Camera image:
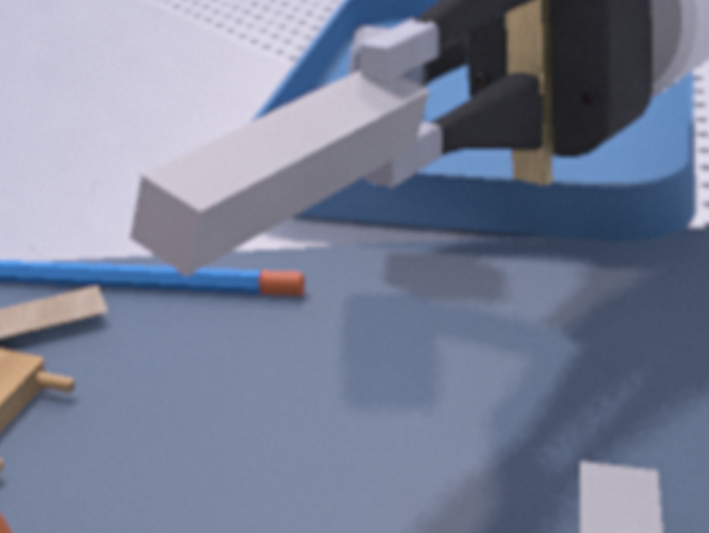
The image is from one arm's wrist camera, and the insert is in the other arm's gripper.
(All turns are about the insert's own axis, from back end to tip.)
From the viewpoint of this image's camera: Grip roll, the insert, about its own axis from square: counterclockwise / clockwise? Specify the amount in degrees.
Clockwise, 17 degrees
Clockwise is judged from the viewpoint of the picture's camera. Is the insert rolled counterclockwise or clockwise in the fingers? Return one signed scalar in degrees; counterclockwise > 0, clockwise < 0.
-17
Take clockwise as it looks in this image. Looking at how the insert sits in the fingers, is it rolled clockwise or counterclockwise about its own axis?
Clockwise
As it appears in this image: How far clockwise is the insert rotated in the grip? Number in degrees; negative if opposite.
17
